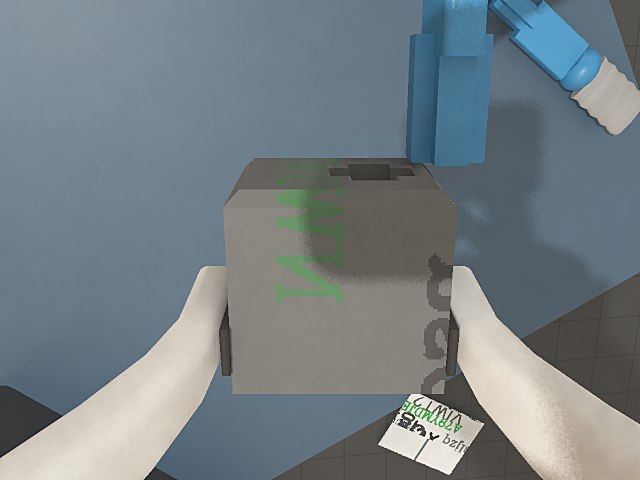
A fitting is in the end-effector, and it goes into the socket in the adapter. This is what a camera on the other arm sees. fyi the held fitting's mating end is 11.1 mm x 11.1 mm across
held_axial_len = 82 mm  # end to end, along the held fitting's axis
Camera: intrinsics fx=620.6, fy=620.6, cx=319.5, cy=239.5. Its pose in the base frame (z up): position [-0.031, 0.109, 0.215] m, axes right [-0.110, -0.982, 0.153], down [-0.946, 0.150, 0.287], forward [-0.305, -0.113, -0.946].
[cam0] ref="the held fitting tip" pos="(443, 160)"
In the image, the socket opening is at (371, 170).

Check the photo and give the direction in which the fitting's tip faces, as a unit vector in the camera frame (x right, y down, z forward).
[0.00, 0.96, 0.27]
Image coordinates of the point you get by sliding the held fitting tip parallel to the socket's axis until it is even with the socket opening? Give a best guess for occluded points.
(443, 163)
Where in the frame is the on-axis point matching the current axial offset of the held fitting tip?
(371, 167)
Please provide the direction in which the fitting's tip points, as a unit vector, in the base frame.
[-0.99, 0.11, 0.02]
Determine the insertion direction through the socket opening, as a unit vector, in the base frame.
[-0.99, 0.11, -0.03]
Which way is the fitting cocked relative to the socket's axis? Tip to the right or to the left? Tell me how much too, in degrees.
0°
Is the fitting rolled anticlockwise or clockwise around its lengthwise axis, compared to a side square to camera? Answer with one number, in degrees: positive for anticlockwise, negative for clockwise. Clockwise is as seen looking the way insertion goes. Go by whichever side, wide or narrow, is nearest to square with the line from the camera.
12
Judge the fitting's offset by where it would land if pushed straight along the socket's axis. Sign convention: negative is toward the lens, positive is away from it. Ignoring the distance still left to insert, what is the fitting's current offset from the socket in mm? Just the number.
7
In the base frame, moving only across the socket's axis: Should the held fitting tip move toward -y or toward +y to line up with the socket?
+y
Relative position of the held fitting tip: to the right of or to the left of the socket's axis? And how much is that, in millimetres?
11 mm right
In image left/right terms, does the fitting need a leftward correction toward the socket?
Yes
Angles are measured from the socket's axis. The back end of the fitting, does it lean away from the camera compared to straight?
Yes
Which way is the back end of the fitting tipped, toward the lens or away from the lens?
Away from the lens
